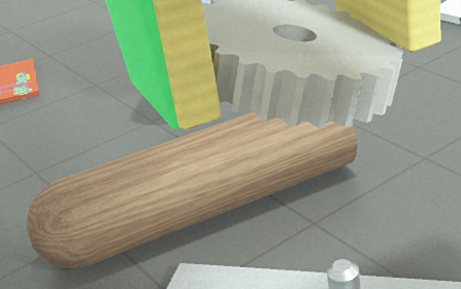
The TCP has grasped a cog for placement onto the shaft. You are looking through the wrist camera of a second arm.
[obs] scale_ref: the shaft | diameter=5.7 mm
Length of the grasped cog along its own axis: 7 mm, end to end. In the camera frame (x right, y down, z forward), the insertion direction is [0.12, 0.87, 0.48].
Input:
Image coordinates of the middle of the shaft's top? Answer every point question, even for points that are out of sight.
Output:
[342, 265]
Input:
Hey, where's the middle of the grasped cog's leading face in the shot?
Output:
[286, 76]
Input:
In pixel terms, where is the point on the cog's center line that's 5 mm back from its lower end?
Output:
[292, 47]
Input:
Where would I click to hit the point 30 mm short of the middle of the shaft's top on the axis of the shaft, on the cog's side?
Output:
[326, 115]
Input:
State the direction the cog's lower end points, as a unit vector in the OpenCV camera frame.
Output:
[-0.17, 0.88, 0.44]
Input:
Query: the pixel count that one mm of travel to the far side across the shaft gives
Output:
3.7
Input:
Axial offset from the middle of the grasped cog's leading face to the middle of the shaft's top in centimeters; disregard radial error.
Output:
3.55 cm
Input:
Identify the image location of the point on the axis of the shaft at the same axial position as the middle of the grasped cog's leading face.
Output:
[323, 84]
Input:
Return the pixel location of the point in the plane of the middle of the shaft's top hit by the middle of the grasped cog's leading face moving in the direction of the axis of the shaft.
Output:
[309, 253]
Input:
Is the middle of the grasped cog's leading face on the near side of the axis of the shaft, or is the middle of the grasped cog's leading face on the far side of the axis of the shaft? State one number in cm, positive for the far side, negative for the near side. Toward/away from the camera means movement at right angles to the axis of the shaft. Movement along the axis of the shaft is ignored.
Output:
0.44
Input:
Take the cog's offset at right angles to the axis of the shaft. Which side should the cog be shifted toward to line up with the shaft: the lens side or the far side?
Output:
the lens side
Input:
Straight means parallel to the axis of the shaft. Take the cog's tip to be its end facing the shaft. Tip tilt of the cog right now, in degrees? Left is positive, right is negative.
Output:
+16.3°
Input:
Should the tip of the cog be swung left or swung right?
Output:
It should be swung right.
